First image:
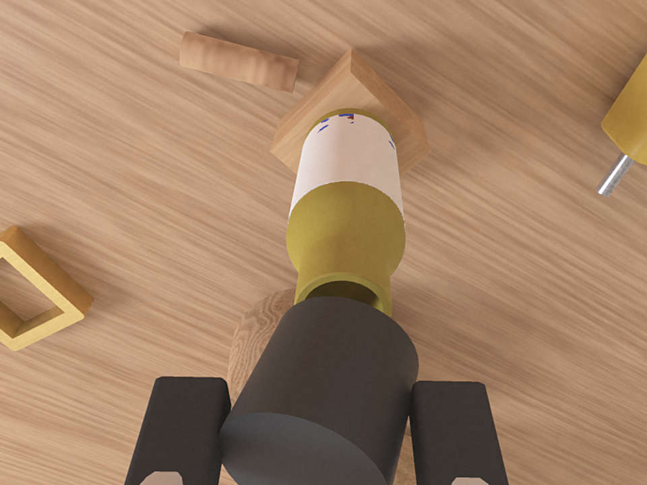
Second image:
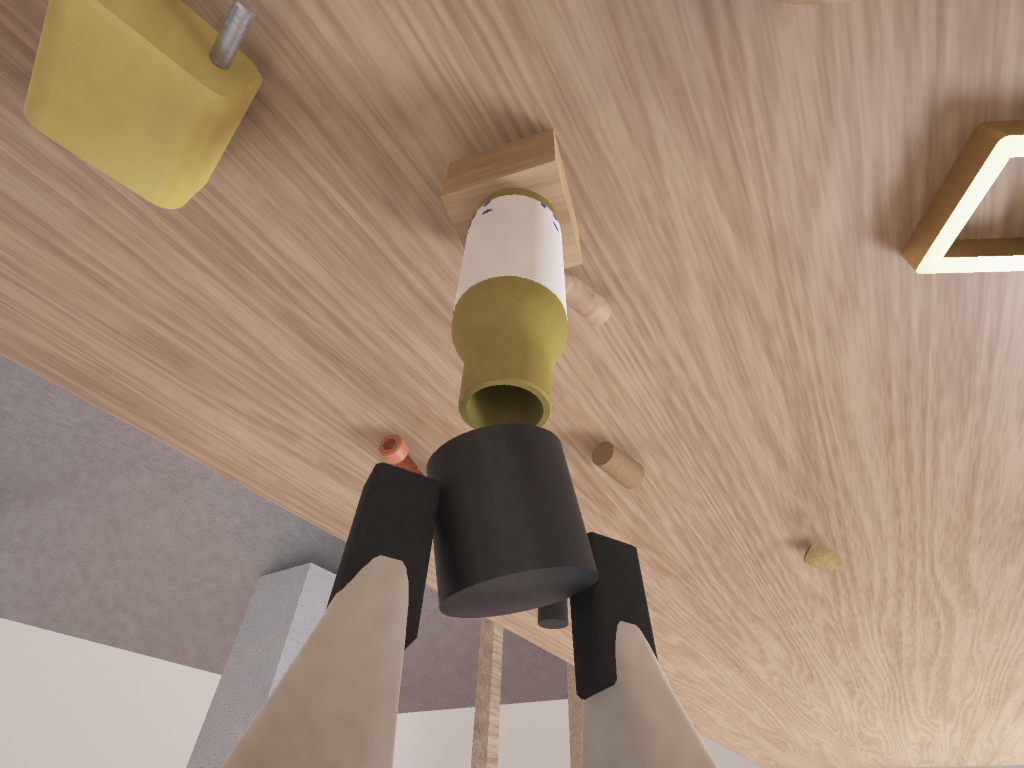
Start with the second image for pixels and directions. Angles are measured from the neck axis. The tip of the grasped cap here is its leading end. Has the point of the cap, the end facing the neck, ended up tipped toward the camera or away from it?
Toward the camera
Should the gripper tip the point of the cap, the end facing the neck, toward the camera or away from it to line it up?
Away from it
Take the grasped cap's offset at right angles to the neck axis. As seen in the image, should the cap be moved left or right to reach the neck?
Right
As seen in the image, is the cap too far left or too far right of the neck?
Too far left
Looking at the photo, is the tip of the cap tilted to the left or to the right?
To the left.
